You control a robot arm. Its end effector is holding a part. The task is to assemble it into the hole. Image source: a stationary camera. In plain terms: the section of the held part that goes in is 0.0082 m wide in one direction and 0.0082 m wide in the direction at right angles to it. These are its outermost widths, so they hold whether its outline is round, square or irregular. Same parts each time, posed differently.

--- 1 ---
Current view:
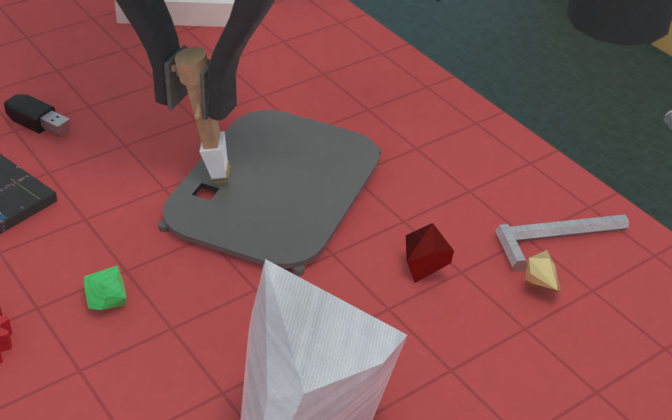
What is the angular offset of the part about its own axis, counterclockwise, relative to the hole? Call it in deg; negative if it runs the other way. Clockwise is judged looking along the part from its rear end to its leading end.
22.3

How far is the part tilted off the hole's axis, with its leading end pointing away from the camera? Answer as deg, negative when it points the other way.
-3.0

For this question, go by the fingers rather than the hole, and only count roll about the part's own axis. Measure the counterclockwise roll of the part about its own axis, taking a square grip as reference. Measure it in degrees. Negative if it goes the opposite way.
23.3

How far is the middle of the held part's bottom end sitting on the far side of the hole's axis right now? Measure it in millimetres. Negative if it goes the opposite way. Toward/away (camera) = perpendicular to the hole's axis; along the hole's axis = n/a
5.3

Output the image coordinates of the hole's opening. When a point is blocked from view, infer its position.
[205, 191]

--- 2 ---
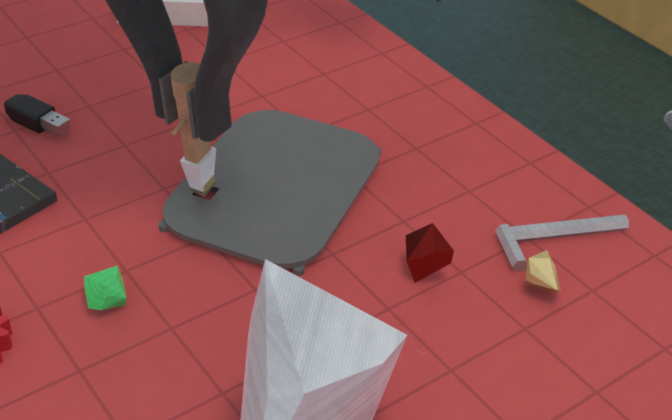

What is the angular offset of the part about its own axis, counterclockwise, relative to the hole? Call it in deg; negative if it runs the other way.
-3.4

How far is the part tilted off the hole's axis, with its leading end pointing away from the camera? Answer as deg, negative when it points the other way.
3.3

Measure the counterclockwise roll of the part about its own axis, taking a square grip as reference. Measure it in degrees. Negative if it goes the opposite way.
11.4

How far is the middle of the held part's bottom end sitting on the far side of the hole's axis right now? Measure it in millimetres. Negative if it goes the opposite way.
-2.4

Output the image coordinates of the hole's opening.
[205, 191]

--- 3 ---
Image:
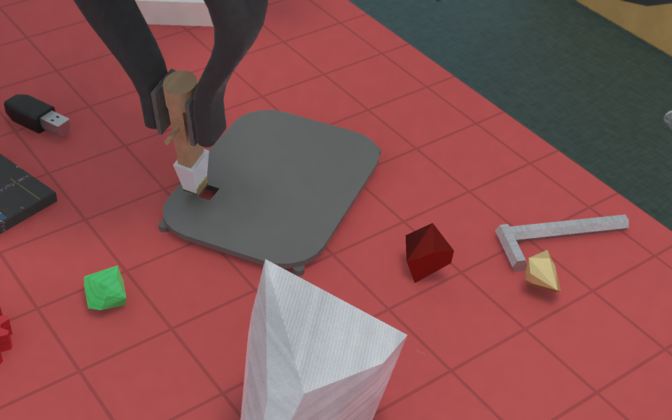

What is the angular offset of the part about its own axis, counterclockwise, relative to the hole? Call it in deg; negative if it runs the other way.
-1.9

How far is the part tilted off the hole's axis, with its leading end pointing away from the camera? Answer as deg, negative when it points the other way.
8.3

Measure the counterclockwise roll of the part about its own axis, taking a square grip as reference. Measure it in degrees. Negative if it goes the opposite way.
0.0

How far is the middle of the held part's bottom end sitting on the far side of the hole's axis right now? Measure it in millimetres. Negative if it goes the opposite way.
-1.0

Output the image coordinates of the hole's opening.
[205, 191]

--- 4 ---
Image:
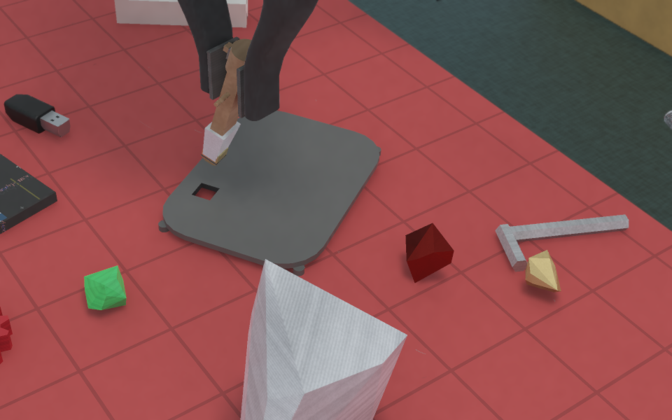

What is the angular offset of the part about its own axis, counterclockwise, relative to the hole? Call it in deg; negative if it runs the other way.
-4.8

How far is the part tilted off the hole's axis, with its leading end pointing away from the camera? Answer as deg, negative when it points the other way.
9.3

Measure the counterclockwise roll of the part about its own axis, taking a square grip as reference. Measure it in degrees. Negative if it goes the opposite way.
17.0

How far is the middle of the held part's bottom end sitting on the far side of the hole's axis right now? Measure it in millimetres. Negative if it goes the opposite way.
5.9

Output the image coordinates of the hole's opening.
[205, 191]

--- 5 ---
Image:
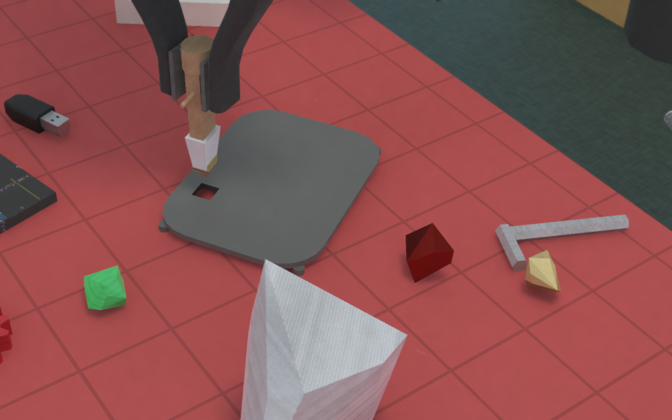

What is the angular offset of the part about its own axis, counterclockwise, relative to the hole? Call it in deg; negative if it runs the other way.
0.0

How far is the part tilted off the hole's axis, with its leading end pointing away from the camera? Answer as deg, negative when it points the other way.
-0.1

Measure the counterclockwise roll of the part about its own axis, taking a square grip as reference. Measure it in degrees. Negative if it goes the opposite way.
7.6

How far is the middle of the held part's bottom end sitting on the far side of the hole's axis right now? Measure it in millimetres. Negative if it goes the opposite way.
-0.1

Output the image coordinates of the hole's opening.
[205, 191]

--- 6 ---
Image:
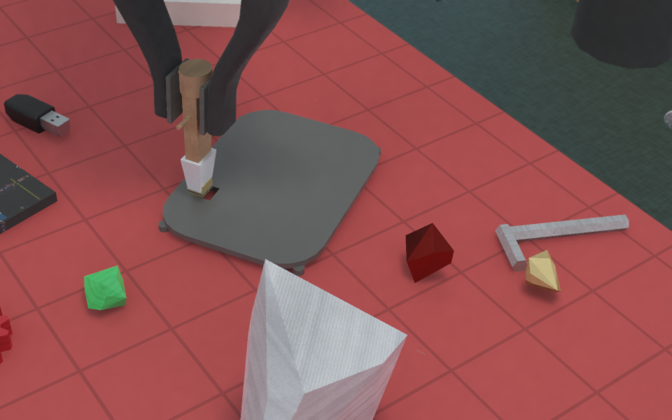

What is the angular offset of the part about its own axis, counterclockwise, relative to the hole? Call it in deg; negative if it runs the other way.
-1.9

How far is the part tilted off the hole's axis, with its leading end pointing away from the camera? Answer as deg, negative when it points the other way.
-1.4

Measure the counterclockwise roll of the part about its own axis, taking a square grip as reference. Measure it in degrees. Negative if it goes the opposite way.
-0.1

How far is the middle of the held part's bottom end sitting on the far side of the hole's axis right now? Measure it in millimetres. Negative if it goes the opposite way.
-2.7

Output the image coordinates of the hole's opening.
[205, 191]

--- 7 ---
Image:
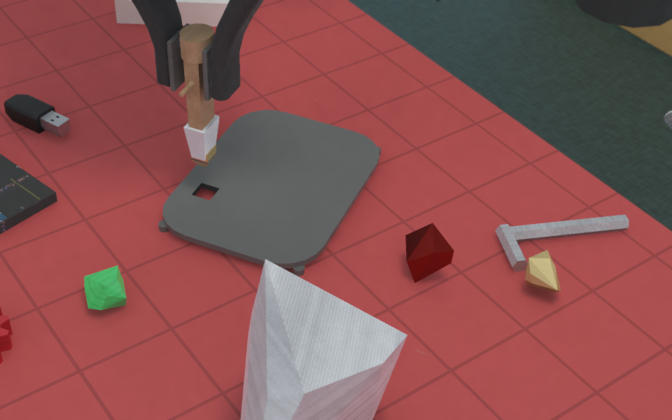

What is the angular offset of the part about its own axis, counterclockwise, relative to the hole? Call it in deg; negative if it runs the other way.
0.0

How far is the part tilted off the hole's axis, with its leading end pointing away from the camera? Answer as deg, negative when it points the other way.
0.0

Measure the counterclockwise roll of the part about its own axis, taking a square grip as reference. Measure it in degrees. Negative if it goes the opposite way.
0.0

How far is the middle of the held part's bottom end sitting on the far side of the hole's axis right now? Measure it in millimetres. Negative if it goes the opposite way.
0.0

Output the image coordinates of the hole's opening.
[205, 191]

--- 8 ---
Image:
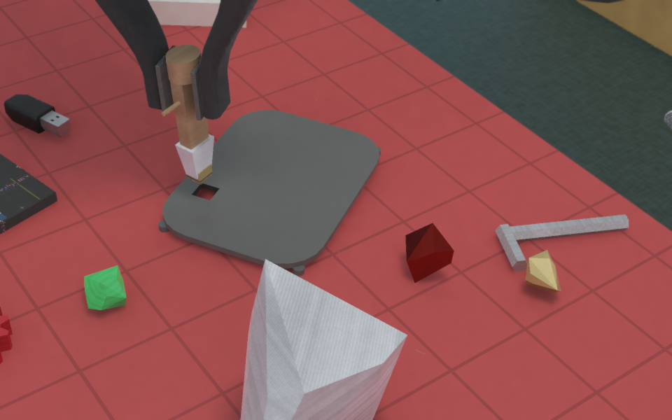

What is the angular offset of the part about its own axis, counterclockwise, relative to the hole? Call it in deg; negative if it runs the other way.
-13.6

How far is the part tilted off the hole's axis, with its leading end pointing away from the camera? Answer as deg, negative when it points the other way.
0.5

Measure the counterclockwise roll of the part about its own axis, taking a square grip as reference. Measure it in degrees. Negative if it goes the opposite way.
-17.8

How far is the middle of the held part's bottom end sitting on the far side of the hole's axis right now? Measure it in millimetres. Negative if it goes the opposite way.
-3.2

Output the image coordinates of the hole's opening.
[205, 191]
